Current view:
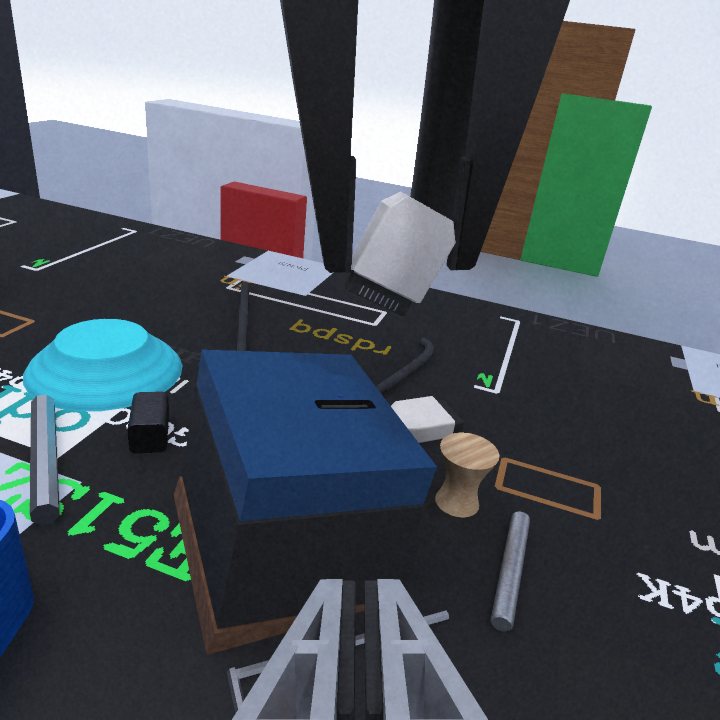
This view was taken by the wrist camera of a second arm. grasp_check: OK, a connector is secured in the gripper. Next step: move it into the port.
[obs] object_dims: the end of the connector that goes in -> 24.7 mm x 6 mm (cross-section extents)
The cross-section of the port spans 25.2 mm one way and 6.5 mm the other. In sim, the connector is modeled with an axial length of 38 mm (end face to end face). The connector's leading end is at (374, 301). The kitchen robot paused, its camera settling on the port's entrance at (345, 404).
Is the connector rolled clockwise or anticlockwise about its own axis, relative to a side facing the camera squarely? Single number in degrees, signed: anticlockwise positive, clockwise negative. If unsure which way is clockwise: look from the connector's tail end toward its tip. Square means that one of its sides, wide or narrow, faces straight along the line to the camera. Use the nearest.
+20
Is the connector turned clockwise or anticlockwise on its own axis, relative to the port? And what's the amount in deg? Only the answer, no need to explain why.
13° clockwise
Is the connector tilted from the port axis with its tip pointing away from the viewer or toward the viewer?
Toward
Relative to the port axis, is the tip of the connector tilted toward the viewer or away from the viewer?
Toward
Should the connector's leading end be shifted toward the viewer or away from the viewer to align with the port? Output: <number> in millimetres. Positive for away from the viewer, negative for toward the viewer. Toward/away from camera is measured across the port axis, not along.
0
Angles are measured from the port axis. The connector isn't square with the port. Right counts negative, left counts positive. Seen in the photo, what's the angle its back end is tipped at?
-14°
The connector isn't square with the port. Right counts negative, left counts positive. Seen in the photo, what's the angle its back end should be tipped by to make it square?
14°
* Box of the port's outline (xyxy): [314, 399, 375, 409]
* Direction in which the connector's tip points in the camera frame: [-0.48, 0.84, 0.27]
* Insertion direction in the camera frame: [-0.24, 0.87, 0.43]
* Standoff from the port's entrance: 45 mm
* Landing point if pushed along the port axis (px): (346, 404)
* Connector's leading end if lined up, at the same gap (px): (373, 301)
